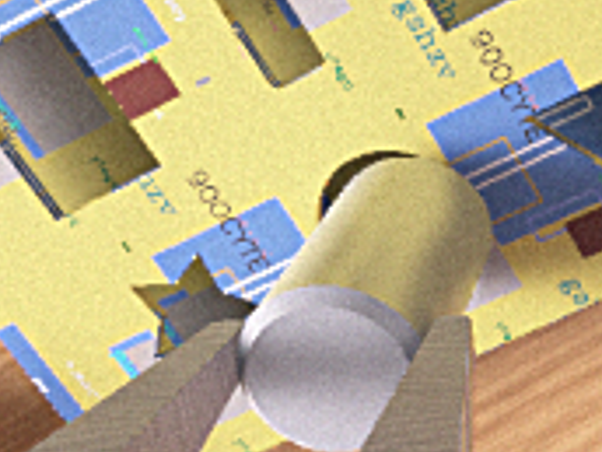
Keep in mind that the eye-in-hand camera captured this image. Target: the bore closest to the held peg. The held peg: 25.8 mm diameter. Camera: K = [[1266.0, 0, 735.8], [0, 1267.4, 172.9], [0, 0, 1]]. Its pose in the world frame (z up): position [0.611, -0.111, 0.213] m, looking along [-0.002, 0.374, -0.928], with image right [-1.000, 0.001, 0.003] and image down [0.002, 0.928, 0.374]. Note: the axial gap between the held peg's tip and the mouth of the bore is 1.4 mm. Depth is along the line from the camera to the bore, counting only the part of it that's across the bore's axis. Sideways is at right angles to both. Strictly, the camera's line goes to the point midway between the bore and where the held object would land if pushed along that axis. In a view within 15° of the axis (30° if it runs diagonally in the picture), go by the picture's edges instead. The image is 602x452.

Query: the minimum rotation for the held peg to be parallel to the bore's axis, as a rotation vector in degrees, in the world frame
[0, 0, 0]
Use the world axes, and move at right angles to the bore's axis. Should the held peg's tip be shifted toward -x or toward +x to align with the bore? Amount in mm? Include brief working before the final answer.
Move to the right ≈ -3.4 mm, along [-0.85, 0.53, 0.00]
Move away from the viewer ≈ 2.4 mm, along [0.53, 0.85, 0.00]
x: -3.4 × -0.85 + 2.4 × 0.53 = 4.2 mm
Final answer: 4.2 mm +x
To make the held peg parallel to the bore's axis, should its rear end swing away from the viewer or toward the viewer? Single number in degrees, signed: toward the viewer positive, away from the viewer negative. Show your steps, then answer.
If it were straight, the held peg would be seen about 28° from end-on
It's seen about 28° from end-on
Its rear end leans 28 - 28 = 0°
Final answer: 0
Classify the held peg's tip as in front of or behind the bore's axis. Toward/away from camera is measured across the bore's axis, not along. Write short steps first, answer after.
Tip at [417, 224], bore at [394, 222]
Gap along the axis ≈ 1.4 mm
Pushed straight in, it lands at [419, 221]
Its miss has a component of 13.0 px toward the viewer
Scale that way ≈ 5.33 px/mm
Offset = 13.0 / 5.33 = 2.4 mm
Final answer: in front
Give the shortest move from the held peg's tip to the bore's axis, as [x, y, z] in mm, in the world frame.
[4.2, 0.2, 0.0]
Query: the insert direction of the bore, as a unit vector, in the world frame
[0.00, 0.00, -1.00]
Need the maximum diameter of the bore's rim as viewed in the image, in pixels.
158
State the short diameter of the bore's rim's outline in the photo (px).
137
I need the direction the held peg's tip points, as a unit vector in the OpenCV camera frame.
[0.00, -0.37, 0.93]
